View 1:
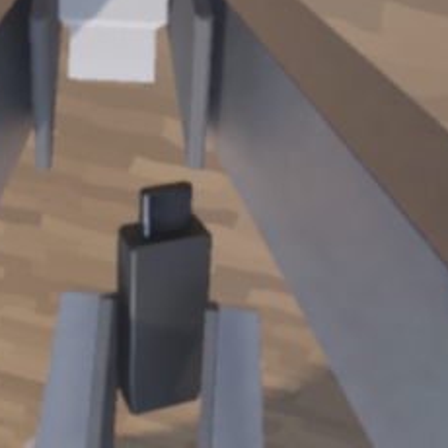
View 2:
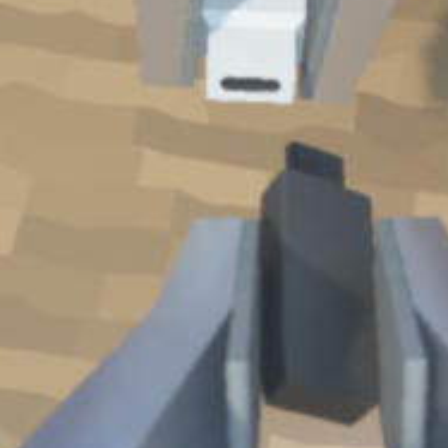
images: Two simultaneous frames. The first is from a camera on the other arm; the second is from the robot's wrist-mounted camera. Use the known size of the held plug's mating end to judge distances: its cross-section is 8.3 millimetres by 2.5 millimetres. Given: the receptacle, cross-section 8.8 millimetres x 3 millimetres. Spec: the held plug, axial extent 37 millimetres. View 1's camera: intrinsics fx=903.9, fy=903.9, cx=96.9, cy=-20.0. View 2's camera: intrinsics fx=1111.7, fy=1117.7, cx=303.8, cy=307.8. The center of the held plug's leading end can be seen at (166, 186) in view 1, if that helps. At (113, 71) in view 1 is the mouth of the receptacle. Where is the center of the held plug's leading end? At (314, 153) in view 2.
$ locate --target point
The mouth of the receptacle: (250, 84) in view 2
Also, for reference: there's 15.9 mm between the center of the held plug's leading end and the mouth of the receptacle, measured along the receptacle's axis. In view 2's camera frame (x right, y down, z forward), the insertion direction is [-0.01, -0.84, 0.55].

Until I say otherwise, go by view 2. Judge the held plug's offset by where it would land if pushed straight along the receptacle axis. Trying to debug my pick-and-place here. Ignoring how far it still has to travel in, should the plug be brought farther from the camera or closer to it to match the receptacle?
Farther
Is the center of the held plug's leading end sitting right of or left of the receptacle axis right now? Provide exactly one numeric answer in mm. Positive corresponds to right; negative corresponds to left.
8.6
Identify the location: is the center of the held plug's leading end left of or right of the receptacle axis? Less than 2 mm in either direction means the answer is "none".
Right
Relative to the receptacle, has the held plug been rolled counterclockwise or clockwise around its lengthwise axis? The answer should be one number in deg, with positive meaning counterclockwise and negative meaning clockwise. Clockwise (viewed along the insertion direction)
-24
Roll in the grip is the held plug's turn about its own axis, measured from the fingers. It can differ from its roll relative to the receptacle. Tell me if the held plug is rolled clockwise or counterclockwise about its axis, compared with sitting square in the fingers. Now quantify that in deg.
Clockwise, 28 degrees
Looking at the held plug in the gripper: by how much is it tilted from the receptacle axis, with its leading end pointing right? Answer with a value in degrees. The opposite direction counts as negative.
0
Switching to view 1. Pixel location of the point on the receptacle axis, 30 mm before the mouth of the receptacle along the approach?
(109, 250)
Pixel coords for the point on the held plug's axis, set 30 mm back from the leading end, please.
(160, 359)
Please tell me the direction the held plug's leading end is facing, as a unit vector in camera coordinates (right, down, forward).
[0.01, -0.96, -0.28]
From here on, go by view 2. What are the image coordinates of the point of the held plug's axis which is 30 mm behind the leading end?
(319, 353)
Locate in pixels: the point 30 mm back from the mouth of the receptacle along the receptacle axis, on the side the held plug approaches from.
(246, 260)
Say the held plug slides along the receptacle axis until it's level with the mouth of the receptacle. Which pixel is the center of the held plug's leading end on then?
(312, 64)
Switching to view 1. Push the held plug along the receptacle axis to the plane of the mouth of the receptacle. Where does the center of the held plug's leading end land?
(170, 86)
